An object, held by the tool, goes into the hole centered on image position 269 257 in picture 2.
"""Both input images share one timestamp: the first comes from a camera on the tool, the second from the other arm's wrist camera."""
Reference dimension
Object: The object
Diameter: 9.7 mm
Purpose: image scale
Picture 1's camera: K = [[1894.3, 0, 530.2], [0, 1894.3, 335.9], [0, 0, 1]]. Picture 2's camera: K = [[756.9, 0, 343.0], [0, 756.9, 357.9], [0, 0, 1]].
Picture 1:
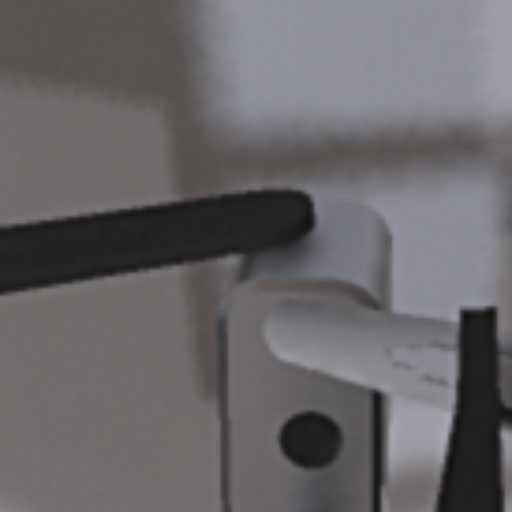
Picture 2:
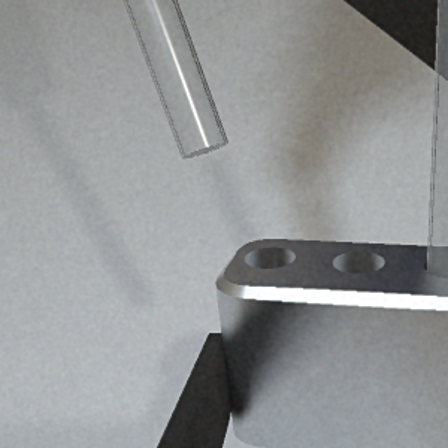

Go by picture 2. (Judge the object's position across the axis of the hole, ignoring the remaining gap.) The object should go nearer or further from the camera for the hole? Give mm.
Nearer, 2.9 mm.

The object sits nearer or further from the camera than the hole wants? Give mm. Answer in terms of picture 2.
Further, 2.9 mm.

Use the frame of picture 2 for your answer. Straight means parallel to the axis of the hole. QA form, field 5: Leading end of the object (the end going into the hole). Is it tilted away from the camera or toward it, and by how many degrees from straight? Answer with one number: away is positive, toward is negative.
-22°

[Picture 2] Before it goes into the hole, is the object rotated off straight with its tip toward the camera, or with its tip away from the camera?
It's rotated with its tip toward the camera.

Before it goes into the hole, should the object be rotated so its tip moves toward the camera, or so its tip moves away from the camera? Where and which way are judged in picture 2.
It should be rotated so its tip moves away from the camera.

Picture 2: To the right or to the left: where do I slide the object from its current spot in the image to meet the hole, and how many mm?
To the right, 10.9 mm

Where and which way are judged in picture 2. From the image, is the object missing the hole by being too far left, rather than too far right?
Yes

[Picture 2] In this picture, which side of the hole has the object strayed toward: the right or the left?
It has strayed toward the left.

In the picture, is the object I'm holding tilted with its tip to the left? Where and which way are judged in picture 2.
No

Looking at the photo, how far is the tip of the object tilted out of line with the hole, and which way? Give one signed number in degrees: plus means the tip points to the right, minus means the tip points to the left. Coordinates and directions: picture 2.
15°
